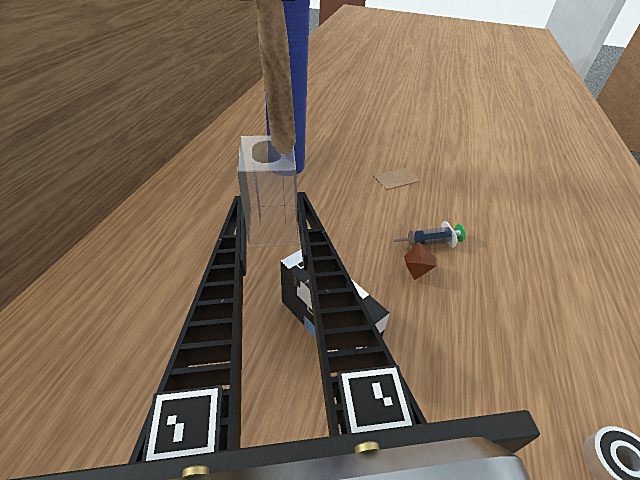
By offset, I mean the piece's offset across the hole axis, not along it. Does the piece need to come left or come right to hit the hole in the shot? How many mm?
Left, 6.7 mm

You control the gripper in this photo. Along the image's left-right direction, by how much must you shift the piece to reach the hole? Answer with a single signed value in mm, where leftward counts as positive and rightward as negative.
+6.7 mm

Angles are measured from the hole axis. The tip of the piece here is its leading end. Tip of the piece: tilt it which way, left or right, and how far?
2.6° to the left

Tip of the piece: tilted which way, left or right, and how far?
2.6° to the right

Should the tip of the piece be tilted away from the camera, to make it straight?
Yes

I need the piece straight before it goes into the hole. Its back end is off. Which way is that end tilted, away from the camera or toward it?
Away from the camera.

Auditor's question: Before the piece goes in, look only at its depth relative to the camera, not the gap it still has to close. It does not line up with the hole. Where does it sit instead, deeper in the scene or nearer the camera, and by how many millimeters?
Nearer the camera, 1.9 mm
